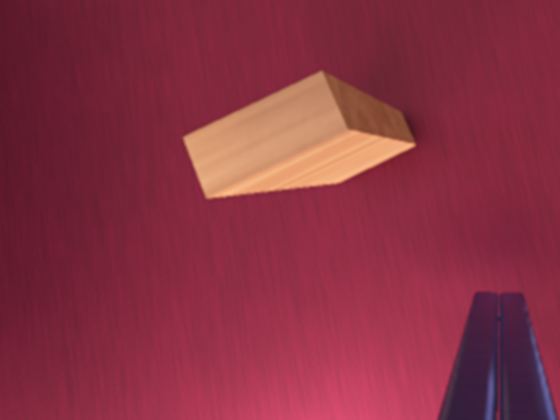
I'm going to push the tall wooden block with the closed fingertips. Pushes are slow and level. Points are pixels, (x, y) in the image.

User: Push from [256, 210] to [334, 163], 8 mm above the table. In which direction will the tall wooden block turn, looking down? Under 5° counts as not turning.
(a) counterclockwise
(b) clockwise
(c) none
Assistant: c
